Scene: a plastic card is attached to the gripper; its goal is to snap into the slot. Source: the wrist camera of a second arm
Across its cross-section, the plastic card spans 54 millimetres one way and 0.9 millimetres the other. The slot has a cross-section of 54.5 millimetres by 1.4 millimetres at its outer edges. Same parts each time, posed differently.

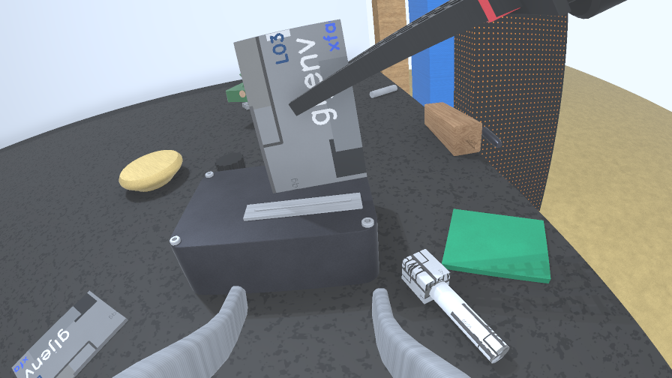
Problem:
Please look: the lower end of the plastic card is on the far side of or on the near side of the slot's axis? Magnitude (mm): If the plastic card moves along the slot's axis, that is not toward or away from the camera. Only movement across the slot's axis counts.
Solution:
4 mm to the far side
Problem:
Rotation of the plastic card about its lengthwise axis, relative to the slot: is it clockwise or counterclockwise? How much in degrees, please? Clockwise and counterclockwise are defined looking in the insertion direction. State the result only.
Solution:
0 degrees
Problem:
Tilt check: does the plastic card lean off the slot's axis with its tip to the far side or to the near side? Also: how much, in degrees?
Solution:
5 degrees to the near side
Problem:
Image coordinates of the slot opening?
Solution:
[302, 205]
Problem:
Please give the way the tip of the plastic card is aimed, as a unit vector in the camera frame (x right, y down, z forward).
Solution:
[0.18, 0.88, 0.45]

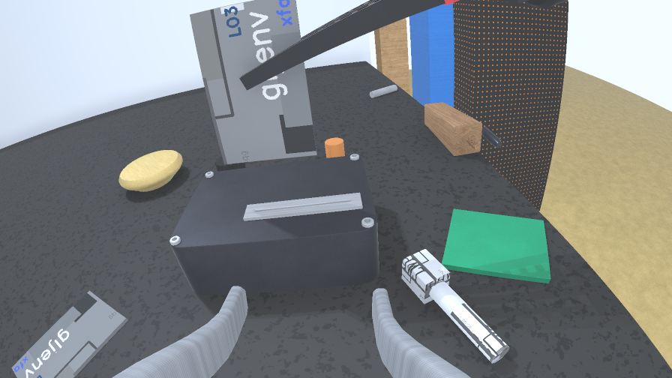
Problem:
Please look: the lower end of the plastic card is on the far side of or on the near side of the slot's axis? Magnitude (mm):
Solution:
13 mm to the far side
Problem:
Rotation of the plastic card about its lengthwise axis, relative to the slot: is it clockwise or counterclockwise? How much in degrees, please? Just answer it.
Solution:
3 degrees clockwise
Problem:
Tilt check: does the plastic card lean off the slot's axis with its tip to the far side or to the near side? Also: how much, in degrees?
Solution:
0 degrees
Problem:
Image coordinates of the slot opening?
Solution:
[302, 205]
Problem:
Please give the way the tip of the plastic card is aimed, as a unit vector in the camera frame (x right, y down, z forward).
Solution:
[0.10, 0.85, 0.52]

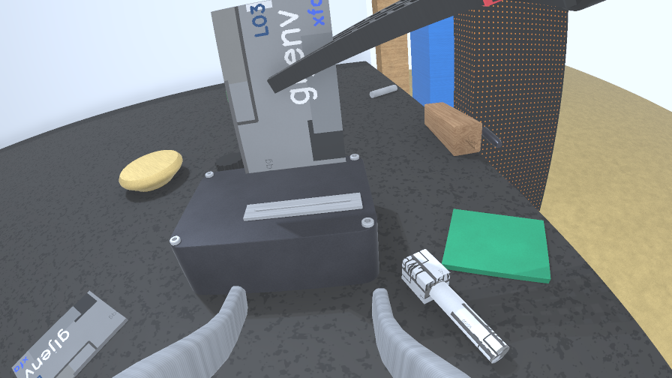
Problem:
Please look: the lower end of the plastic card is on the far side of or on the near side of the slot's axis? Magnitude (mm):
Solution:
0 mm
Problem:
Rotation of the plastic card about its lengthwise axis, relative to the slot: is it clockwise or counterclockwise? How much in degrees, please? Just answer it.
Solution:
0 degrees
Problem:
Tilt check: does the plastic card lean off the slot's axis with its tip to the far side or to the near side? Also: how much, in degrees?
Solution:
0 degrees
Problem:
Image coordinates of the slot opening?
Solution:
[302, 205]
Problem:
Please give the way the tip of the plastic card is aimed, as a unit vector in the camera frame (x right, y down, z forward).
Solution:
[0.10, 0.85, 0.52]

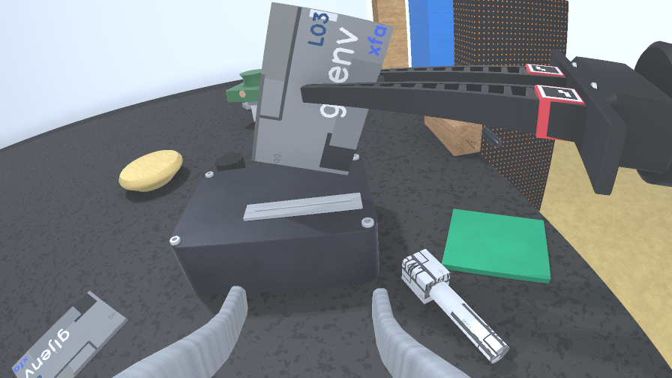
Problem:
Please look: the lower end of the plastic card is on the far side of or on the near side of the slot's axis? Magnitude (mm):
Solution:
7 mm to the far side
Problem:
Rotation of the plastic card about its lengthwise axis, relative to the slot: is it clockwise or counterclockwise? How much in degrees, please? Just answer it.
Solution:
0 degrees
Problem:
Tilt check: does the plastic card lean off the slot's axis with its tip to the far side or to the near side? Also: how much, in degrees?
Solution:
13 degrees to the far side
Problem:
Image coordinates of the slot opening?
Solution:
[302, 205]
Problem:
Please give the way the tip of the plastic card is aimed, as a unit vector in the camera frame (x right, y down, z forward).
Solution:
[-0.22, 0.74, 0.64]

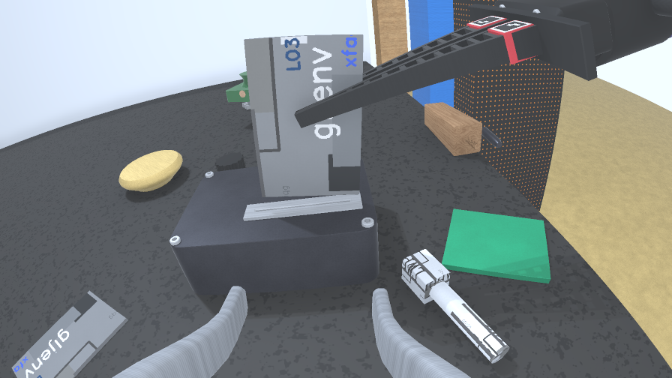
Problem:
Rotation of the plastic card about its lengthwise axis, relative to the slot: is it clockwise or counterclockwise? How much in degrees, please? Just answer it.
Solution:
0 degrees
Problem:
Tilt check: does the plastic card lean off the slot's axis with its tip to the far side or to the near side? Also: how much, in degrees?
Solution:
2 degrees to the far side
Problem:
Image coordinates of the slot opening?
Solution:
[302, 205]
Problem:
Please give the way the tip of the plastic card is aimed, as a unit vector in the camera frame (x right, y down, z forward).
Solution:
[0.01, 0.84, 0.54]

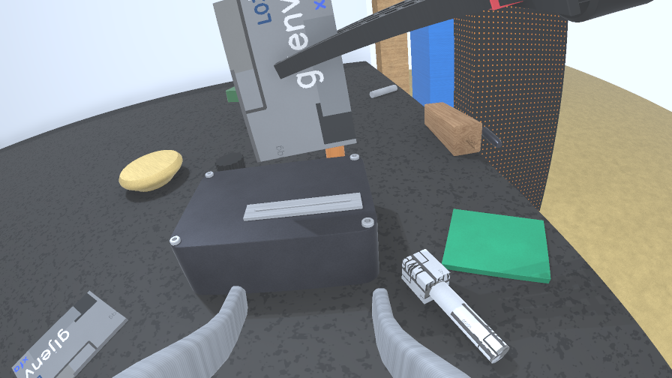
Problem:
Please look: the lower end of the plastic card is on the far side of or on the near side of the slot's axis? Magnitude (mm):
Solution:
3 mm to the far side
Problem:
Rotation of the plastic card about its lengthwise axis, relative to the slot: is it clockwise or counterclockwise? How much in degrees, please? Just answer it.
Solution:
1 degree counterclockwise
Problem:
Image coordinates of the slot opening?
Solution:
[302, 205]
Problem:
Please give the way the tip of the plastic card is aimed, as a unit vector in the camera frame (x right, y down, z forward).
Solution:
[0.18, 0.84, 0.51]

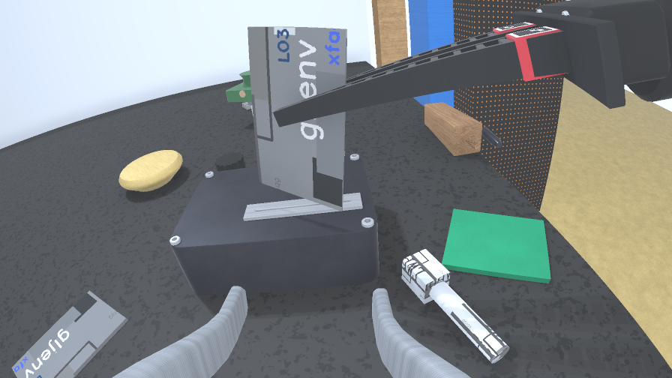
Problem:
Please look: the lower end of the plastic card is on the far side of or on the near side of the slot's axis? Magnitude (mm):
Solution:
7 mm to the near side
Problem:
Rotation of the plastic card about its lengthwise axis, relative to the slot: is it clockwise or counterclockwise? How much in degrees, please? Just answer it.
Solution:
33 degrees clockwise
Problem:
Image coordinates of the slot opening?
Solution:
[302, 205]
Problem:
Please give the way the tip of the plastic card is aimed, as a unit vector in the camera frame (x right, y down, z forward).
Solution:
[-0.01, 0.86, 0.51]
